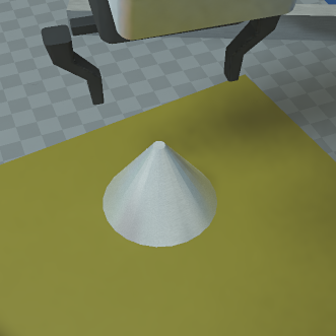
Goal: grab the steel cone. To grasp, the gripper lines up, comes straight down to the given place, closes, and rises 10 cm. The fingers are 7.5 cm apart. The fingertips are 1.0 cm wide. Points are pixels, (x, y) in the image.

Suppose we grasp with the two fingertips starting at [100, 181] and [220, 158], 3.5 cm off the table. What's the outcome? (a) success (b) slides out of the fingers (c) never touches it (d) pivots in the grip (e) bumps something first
b
